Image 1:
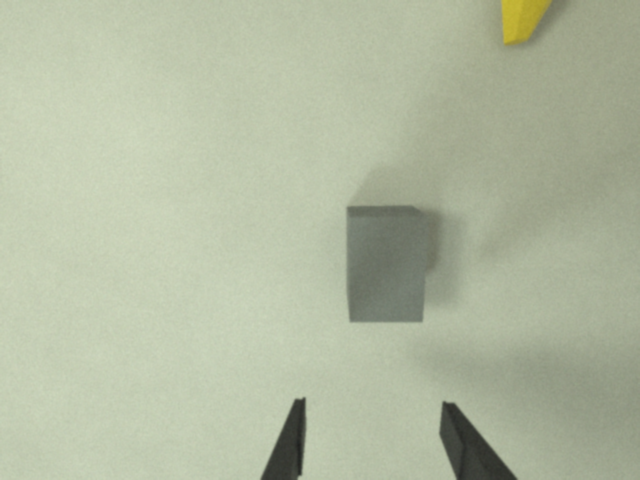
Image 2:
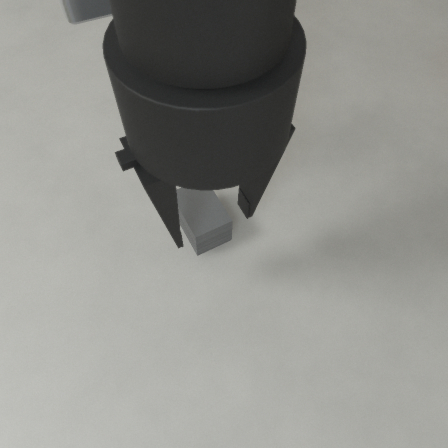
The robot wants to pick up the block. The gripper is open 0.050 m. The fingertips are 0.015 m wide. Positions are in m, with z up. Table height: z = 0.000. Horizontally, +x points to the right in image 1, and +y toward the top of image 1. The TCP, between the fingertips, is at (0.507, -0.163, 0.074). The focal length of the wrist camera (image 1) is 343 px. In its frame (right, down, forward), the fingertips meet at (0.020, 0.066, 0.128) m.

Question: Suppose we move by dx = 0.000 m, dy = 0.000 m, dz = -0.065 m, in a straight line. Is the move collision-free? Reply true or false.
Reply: true

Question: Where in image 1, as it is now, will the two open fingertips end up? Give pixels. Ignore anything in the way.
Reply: (314, 329) and (404, 330)

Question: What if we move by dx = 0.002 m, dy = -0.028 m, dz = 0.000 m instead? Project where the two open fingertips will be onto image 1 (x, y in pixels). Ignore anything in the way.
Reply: (311, 474) and (438, 478)

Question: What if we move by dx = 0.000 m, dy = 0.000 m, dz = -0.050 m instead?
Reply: (313, 342) and (410, 344)
